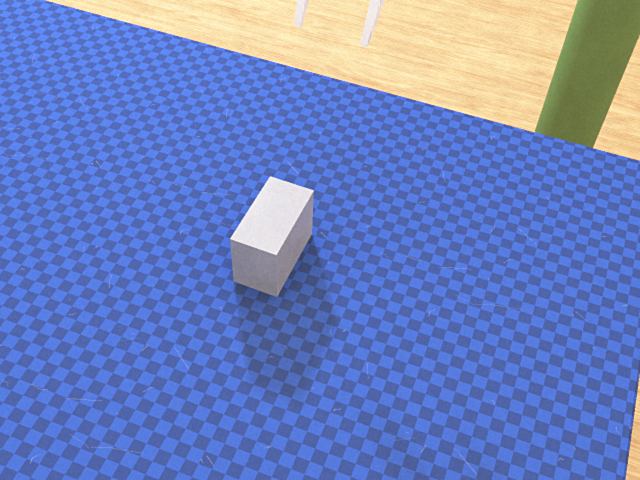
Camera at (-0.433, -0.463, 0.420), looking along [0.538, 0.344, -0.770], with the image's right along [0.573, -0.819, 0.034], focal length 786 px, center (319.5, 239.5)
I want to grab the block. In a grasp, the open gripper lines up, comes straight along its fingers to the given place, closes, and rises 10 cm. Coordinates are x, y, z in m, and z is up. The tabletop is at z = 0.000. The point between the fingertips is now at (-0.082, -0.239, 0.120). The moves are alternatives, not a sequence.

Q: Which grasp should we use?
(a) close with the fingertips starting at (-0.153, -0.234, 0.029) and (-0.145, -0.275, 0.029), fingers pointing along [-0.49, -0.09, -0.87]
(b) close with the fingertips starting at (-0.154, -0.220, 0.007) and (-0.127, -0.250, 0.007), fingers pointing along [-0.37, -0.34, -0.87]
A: (a)
